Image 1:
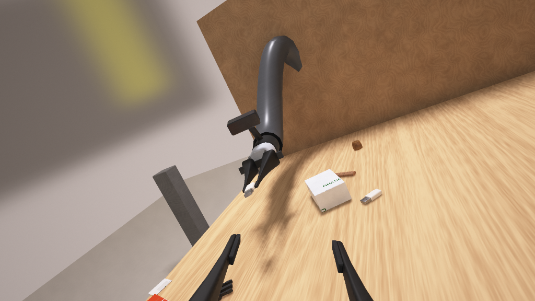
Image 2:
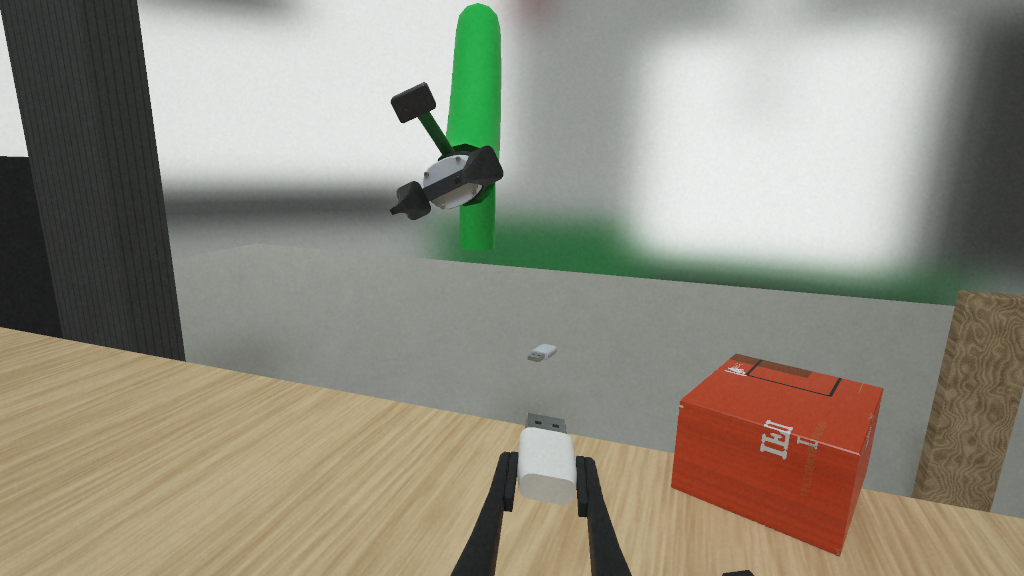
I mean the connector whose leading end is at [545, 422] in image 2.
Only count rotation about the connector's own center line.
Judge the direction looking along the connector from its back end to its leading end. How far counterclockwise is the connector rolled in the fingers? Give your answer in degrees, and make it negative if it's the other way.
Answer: -9
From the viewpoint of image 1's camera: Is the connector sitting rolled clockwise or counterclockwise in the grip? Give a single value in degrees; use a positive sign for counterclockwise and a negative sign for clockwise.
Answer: 9
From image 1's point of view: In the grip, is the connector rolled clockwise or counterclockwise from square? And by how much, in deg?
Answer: 9 deg counterclockwise
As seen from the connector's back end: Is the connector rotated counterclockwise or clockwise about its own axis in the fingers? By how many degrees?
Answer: 9 deg clockwise
